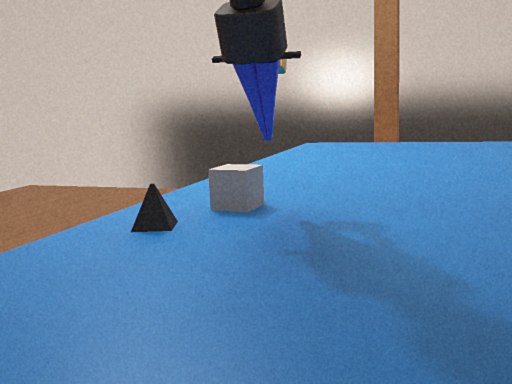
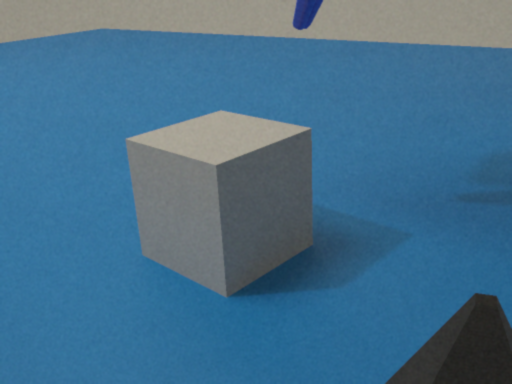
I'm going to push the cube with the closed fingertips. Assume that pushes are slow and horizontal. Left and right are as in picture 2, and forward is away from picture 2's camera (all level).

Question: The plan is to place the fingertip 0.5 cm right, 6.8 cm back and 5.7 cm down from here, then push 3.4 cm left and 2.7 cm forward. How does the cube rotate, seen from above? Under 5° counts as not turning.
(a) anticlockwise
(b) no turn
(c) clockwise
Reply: b

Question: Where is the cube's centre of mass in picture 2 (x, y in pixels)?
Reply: [223, 194]
